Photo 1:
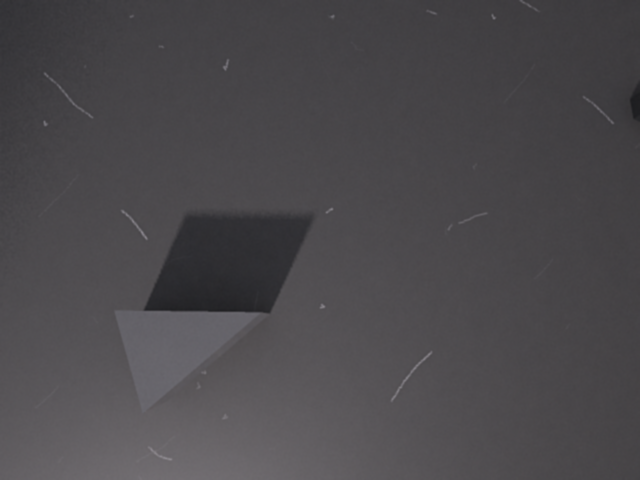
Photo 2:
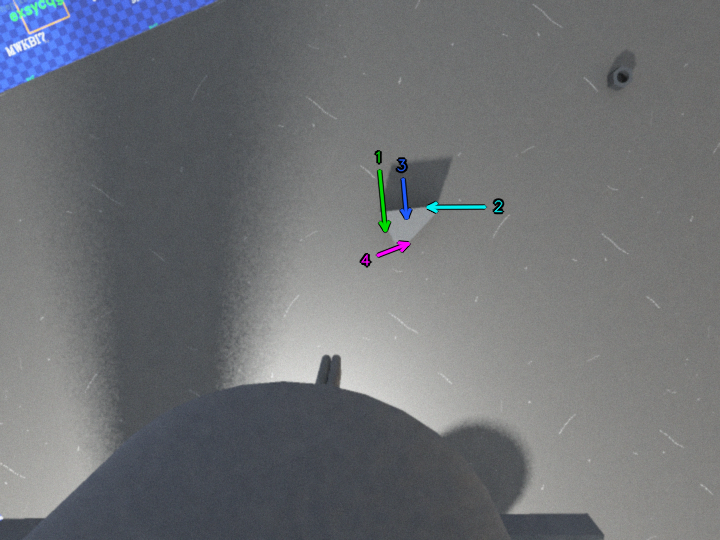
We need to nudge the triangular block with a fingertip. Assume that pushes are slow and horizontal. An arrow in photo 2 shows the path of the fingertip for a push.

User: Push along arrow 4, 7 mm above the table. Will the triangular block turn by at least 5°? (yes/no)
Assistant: yes
